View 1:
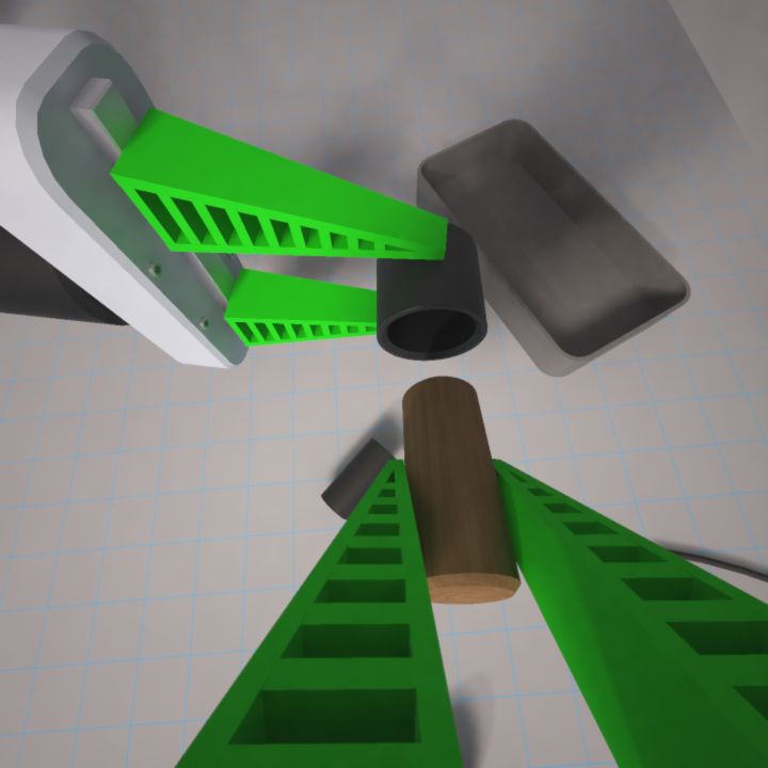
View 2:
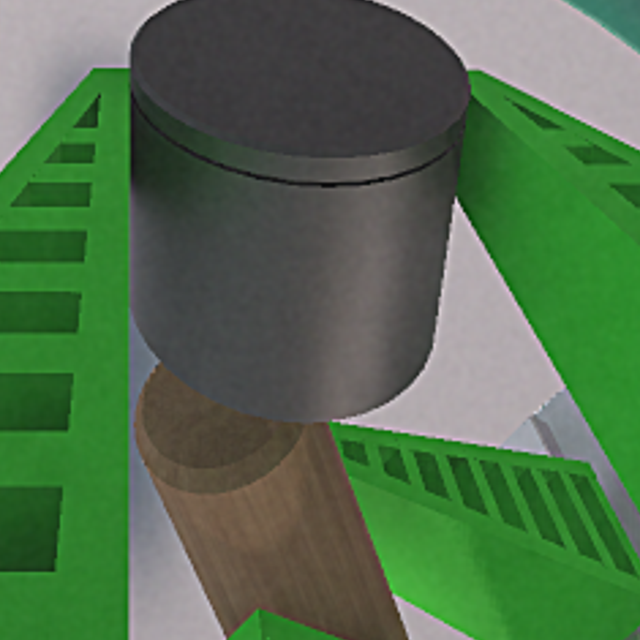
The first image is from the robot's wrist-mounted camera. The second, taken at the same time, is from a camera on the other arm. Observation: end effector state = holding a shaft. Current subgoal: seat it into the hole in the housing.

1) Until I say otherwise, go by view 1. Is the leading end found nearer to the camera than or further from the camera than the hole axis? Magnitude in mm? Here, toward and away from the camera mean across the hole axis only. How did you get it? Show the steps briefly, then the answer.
View 1: leading end at [438, 397], hole at [431, 337]
View 2: leading end at [216, 391], hole at [277, 289]
Let g be the gap along the axis, d the offset away from view 1's camera, and s the offset to the right in view 1
s ≈ 1.3 mm
In view 1 it looks 21.8 mm out along the axis: 0.87 g + 0.49 d = 21.8
In view 2 it looks -7.6 mm across the axis (right is positive): -1.0 d - 0.04 s = -7.6
Solving: g = 20.8 mm, d = 7.5 mm
=> Further, 7.5 mm
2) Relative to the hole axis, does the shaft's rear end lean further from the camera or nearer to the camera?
Nearer
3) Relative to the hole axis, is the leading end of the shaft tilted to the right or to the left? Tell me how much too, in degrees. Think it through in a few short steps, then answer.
Leading end at [438, 397]
50 mm back along its center line: [458, 541]
If it were straight, that would be at [449, 549]
The difference has a component of 8.2 px to the right
At about 3.52 px/mm, that's 8.2 / 3.52 = 2.3 mm
Its rear end leans asin(2.3 / 50) = 3° that way, so its leading end points to the left
=> Left, 3°
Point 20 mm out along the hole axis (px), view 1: [434, 388]
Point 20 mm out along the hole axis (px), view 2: [269, 402]
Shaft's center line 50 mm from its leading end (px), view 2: [312, 618]
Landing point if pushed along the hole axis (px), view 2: [222, 274]
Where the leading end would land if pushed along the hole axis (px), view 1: [435, 346]
